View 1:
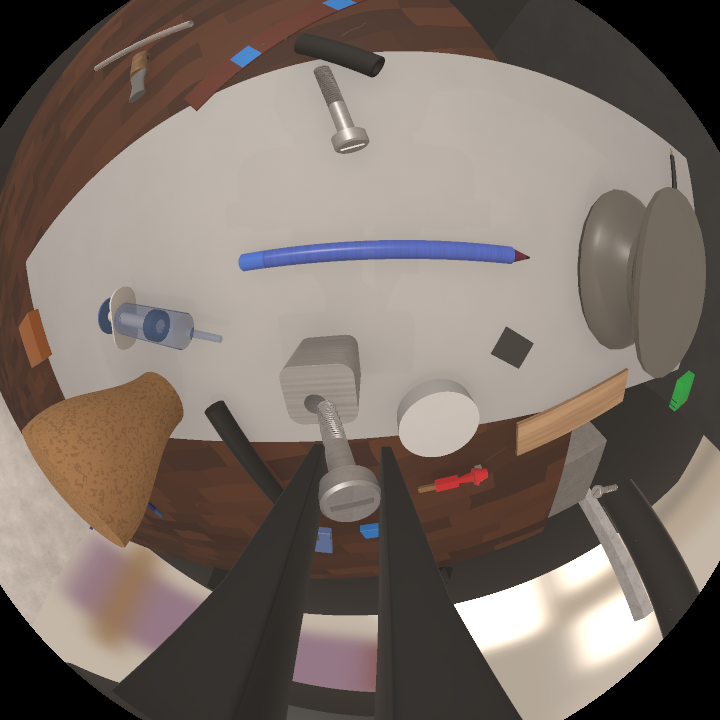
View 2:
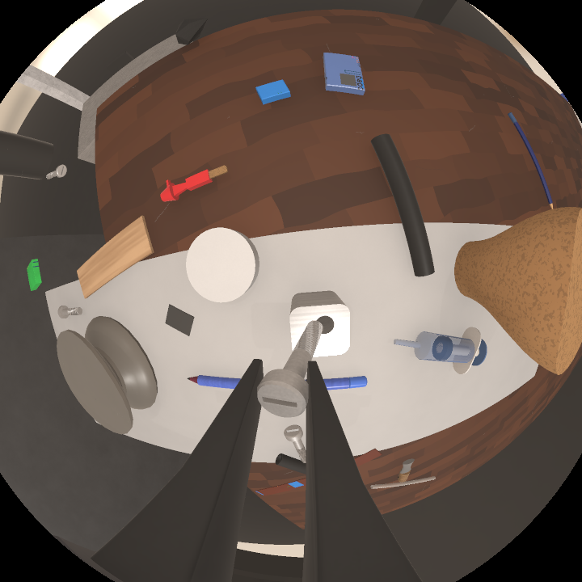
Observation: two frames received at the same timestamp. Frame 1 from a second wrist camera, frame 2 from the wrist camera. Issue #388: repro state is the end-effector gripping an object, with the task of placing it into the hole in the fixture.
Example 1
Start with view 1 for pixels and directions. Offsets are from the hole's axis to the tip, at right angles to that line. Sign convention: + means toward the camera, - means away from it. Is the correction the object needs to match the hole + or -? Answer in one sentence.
The correction is -.

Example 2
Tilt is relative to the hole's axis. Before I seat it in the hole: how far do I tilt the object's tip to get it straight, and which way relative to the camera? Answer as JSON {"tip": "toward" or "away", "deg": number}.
{"tip": "toward", "deg": 11}

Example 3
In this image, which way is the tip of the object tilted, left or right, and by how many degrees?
Left, 13 degrees

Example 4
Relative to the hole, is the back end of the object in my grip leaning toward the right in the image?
Yes

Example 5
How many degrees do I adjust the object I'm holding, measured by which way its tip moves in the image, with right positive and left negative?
13°

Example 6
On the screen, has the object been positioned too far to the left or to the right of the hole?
It has been positioned too far to the right.

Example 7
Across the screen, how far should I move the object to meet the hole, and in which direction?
4.7 mm to the left

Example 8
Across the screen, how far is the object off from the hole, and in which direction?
4.7 mm to the right
